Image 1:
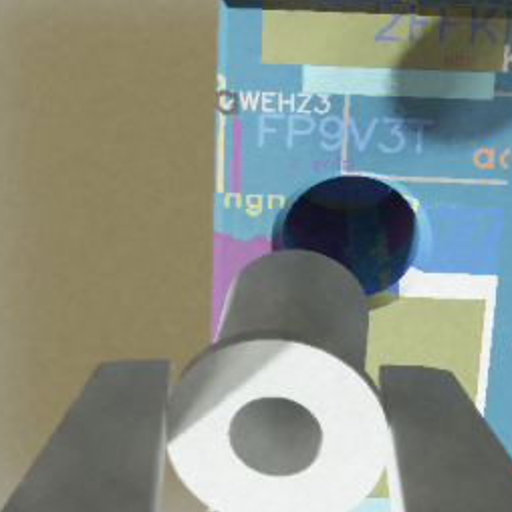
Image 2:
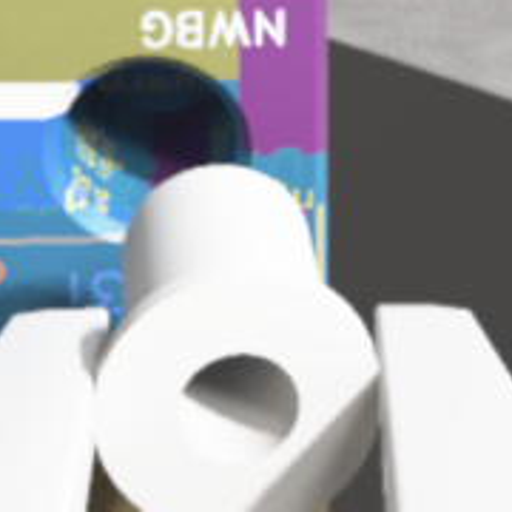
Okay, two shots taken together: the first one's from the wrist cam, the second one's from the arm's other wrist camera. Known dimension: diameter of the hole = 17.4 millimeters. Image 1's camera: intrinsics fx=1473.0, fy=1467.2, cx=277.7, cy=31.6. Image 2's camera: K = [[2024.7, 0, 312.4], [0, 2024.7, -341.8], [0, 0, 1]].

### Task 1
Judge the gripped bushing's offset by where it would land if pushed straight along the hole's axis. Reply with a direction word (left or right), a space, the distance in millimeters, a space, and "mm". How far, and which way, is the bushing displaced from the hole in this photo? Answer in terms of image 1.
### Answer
left 6.8 mm
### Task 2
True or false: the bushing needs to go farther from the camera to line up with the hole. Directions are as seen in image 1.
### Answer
True
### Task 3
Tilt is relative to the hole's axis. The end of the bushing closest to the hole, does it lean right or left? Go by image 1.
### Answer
It leans right.
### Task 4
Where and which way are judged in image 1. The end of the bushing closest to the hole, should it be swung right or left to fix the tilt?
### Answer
It should be swung left.
